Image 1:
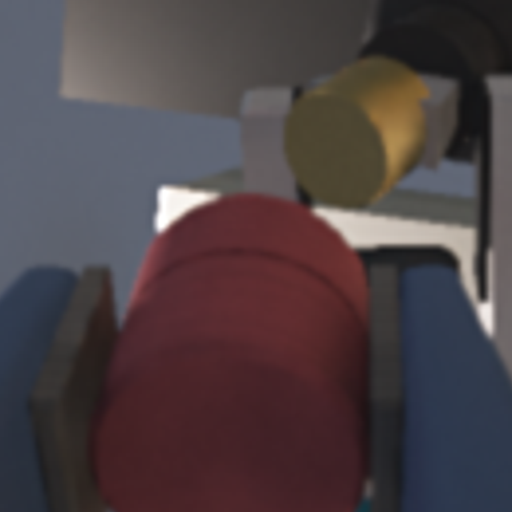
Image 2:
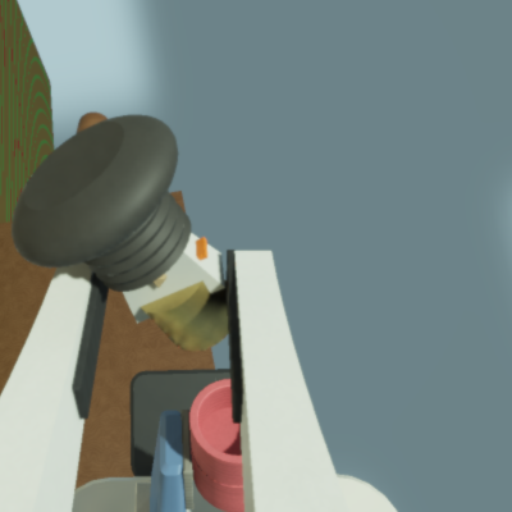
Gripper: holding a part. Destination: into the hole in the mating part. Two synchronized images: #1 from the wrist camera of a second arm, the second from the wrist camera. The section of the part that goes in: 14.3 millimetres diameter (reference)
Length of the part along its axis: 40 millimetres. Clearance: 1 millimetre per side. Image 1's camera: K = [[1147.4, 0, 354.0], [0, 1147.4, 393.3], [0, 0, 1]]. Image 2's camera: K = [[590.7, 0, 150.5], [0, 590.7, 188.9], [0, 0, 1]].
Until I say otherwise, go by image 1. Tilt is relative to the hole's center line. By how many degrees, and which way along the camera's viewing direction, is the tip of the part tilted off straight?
5° away from the camera
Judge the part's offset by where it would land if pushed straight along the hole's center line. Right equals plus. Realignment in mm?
-6 mm
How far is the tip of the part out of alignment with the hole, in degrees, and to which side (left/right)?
28 degrees, left
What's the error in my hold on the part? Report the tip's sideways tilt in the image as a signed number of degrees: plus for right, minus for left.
-28°
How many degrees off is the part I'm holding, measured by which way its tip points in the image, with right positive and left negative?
-28°
